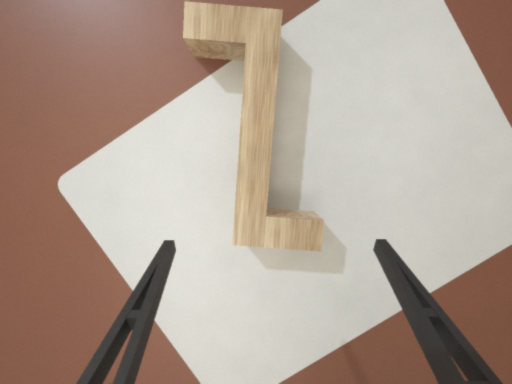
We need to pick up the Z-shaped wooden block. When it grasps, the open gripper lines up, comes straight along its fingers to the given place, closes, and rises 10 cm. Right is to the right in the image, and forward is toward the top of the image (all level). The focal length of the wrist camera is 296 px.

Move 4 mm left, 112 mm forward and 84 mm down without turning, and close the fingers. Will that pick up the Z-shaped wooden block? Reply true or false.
false
